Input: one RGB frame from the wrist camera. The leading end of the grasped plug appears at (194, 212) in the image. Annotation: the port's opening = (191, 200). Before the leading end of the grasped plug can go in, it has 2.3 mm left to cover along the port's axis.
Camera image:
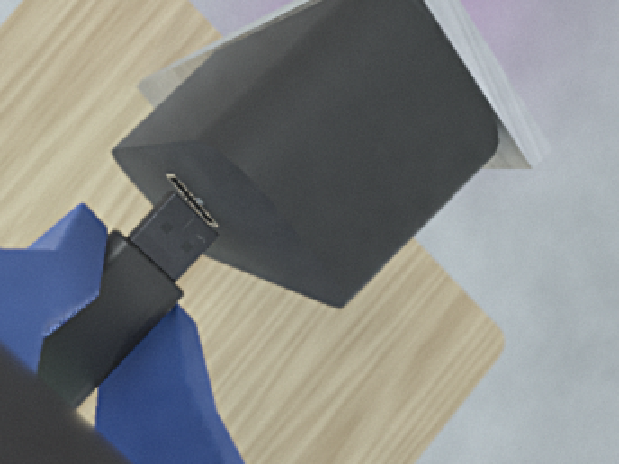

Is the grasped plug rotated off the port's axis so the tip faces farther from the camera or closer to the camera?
closer
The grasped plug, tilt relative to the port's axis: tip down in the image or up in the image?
up
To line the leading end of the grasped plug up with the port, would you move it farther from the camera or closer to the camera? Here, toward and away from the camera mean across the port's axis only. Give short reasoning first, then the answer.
Tip at (194, 212), port at (191, 200)
Gap along the axis ≈ 2.3 mm
Pushed straight in, it lands at (203, 204)
Its miss has a component of 5.7 px closer to the camera
Scale that way ≈ 1.08 px/mm
Offset = 5.7 / 1.08 = 5.3 mm
Final answer: farther
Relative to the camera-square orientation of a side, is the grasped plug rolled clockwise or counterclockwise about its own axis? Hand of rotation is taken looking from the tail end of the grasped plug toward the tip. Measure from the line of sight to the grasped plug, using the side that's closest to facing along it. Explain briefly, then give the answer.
Across its tip, its midline runs from (172, 190) to (216, 233)
Square to the camera, that would run from (171, 190) to (218, 234)
So it's rolled about 17° clockwise
Final answer: clockwise
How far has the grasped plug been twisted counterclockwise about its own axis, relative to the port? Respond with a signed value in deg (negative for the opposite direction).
-1
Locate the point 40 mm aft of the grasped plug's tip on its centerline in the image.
(48, 369)
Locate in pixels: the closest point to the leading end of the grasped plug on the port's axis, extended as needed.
(183, 208)
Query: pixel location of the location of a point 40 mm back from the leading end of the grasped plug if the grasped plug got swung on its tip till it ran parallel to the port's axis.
(38, 365)
